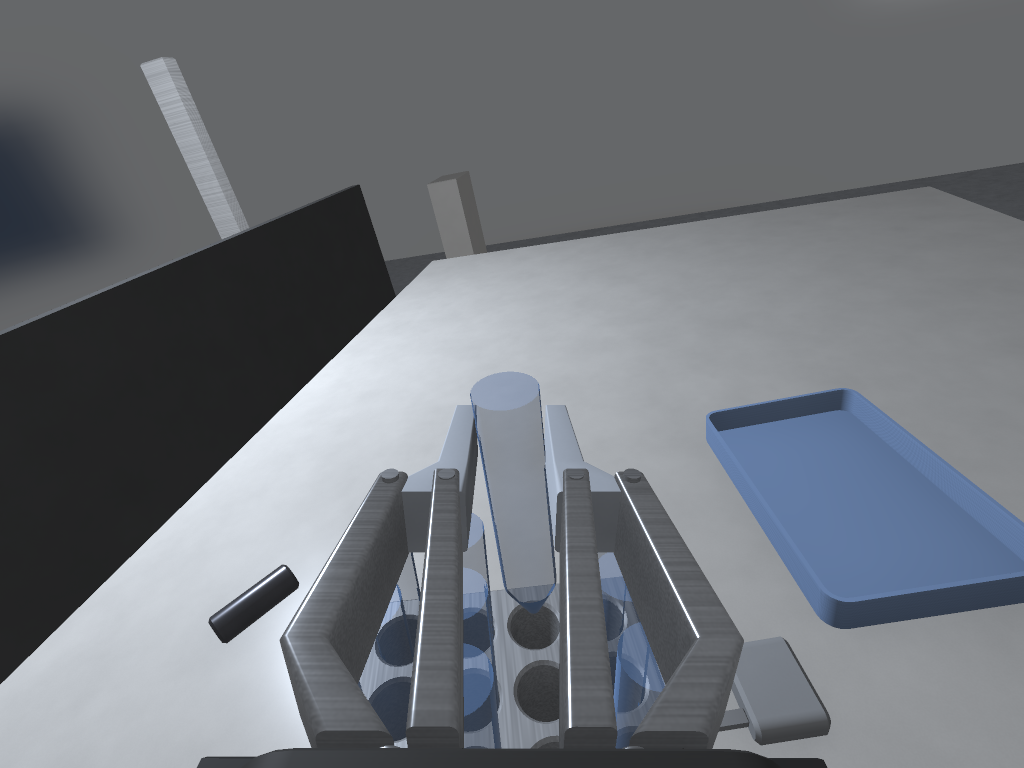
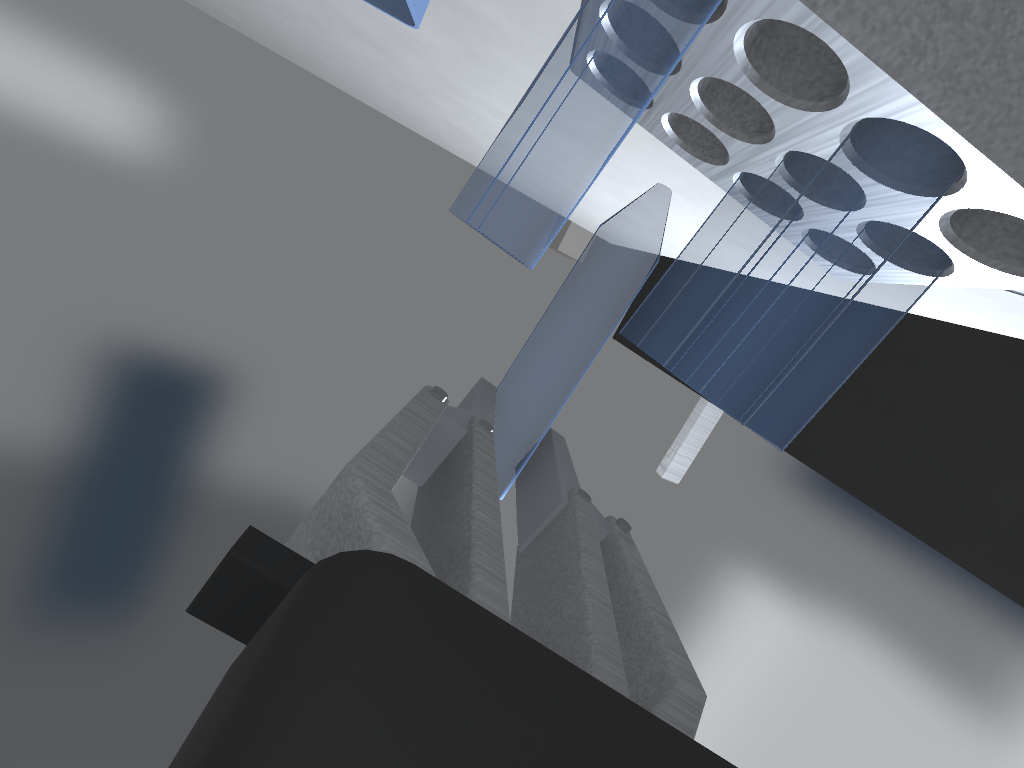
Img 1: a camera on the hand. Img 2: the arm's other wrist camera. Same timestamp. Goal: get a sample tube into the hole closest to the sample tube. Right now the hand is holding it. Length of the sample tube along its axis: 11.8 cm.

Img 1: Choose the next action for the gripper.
Swing the sample tube's back end 3 degrees to the right and 4 degrees further from the camera, pivoting on its tip. Shift the sample tube 0.0054 m further from the camera. Then slide it straight in.
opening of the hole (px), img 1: [534, 624]
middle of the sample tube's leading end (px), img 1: [533, 607]
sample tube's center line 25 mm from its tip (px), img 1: [528, 571]
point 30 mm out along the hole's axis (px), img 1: [533, 580]
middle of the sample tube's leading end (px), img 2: [664, 188]
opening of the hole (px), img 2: [694, 140]
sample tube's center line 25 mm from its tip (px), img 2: [621, 254]
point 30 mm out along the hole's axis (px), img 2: [637, 217]
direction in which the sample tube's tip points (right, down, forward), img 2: [0.53, -0.84, -0.14]
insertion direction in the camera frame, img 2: [0.58, -0.79, -0.20]
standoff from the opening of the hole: 0.0188 m
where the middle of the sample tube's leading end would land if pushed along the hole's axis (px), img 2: [701, 137]
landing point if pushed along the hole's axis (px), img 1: [534, 634]
